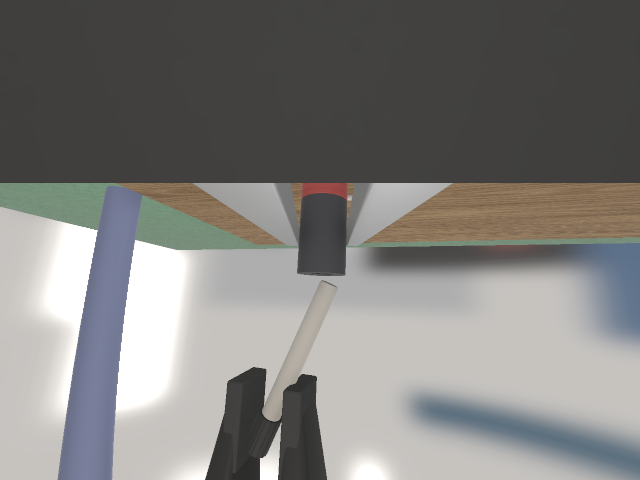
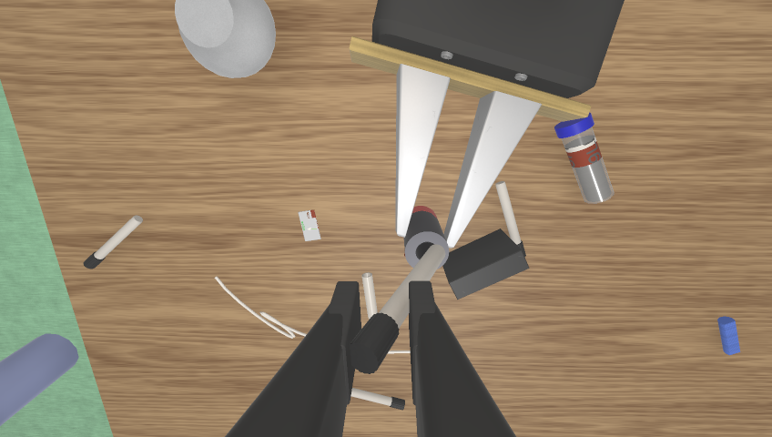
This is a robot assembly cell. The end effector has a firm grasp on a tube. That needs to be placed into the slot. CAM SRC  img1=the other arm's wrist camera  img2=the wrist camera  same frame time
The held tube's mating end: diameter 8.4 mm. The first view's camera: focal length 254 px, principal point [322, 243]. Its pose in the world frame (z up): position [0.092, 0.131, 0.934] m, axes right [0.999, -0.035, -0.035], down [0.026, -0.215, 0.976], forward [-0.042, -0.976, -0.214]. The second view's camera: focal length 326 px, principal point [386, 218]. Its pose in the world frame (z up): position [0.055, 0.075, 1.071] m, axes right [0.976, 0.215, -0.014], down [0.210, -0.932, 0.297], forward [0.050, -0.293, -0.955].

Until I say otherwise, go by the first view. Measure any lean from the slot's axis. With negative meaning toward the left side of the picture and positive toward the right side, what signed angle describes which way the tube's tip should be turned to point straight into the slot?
-22°
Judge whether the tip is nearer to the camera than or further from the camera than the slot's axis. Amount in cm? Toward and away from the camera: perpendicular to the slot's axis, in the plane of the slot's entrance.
Nearer, 0.3 cm
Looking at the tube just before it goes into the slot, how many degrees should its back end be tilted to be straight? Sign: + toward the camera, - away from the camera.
+8°
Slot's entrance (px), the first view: [321, 274]
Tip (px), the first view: [329, 283]
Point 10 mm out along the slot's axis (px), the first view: [320, 297]
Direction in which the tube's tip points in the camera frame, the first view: [0.41, -0.91, 0.05]
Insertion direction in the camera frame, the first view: [0.04, -0.98, 0.19]
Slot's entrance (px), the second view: [426, 252]
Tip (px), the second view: [437, 251]
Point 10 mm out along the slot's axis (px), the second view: [428, 261]
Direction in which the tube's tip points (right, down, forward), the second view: [0.42, -0.32, 0.85]
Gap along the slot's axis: 0.4 cm
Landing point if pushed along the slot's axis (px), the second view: [436, 248]
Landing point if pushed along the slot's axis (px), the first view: [330, 274]
